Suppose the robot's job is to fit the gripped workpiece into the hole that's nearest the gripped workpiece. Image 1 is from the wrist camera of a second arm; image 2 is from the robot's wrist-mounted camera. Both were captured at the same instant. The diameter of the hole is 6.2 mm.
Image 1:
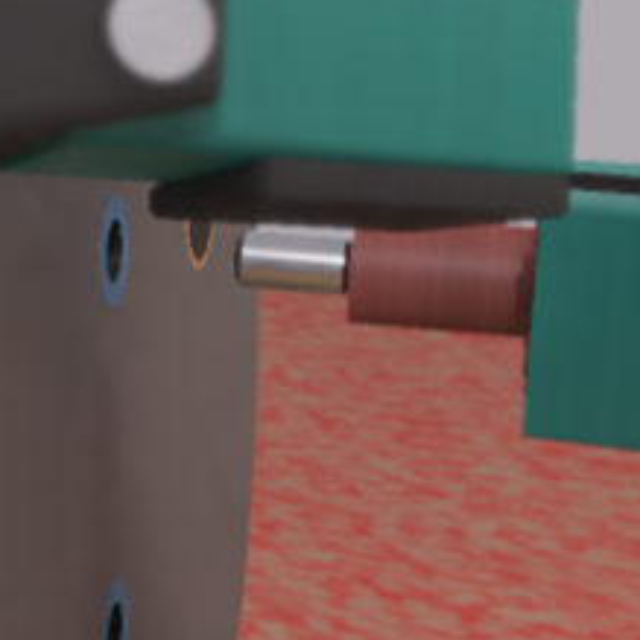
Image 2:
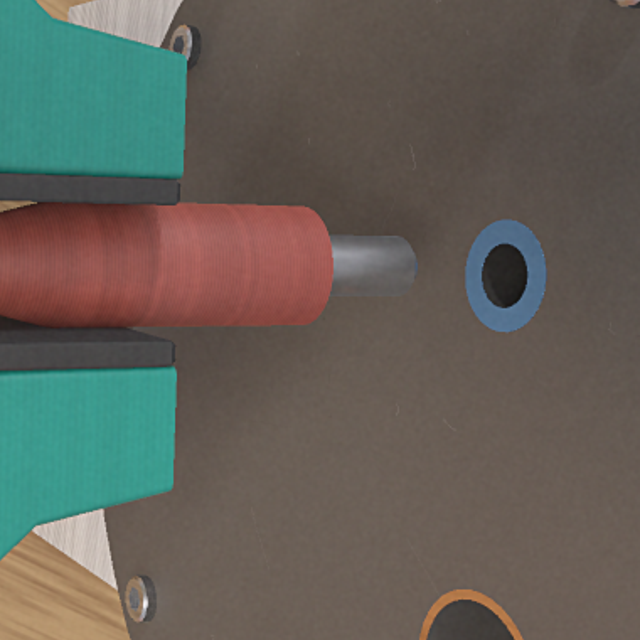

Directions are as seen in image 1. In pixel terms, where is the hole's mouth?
(114, 251)
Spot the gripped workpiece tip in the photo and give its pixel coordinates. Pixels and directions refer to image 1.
(236, 258)
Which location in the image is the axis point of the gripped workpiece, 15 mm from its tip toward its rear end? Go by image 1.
(396, 271)
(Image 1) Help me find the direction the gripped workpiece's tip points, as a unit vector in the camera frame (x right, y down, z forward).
[-1.00, -0.08, 0.04]
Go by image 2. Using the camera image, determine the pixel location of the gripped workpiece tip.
(404, 266)
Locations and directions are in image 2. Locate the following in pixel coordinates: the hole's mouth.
(504, 275)
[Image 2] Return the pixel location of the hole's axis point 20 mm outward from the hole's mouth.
(330, 263)
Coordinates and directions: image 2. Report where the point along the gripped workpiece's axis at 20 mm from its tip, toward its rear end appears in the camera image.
(209, 264)
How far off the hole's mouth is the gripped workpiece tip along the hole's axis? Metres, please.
0.012 m
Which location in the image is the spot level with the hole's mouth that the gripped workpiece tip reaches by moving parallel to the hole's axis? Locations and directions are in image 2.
(503, 273)
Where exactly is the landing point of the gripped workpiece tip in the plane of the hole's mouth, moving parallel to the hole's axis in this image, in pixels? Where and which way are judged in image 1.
(113, 252)
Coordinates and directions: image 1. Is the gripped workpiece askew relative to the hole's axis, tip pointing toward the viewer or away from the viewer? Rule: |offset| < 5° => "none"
none
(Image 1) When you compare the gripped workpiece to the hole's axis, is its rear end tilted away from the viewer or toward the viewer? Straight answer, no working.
away
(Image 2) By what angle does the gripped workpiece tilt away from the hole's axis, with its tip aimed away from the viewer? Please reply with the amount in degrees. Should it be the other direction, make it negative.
-2.6
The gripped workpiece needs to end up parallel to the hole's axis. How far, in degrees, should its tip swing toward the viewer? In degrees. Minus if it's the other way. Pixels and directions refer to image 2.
-2.6
